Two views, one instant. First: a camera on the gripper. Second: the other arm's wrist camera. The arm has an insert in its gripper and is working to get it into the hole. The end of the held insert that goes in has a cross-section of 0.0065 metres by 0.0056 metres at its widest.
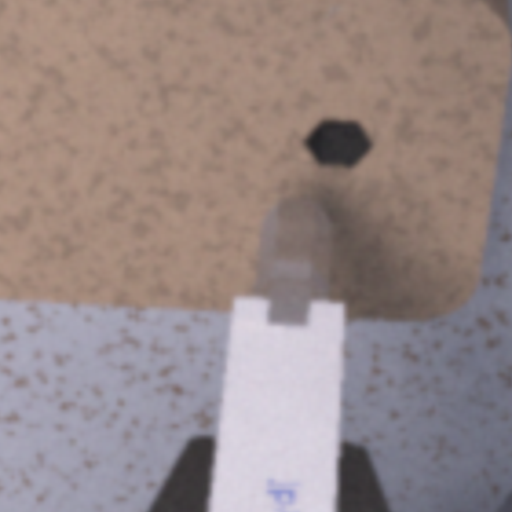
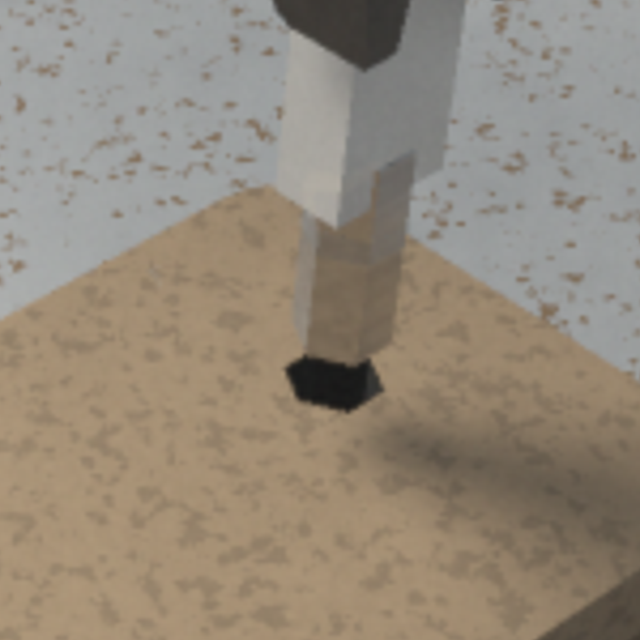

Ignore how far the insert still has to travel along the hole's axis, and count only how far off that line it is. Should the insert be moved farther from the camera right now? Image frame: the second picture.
Yes
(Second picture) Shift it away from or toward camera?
Away
